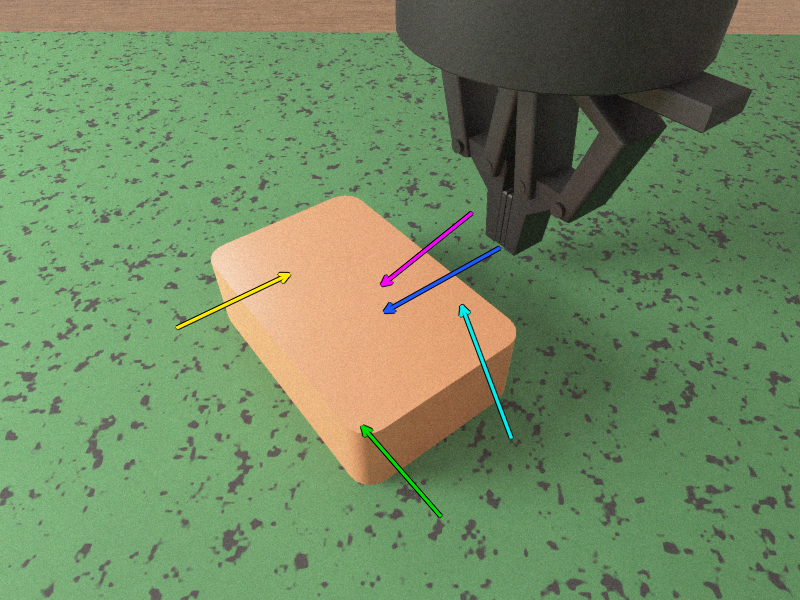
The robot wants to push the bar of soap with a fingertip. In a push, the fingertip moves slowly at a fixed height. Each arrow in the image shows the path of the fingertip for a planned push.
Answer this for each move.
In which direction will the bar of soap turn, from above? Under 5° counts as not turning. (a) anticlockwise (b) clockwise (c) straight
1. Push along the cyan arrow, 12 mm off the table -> a
